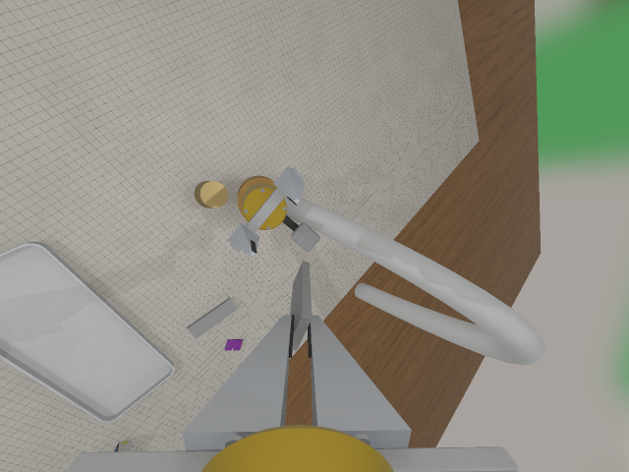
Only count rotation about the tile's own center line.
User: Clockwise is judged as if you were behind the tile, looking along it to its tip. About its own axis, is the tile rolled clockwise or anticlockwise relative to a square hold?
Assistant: Clockwise
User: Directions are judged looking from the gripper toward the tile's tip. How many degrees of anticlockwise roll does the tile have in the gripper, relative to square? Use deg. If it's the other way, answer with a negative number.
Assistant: -20.6
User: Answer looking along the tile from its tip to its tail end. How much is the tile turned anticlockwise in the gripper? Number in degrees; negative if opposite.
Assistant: 20.6
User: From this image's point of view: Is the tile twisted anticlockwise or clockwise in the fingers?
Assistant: Clockwise
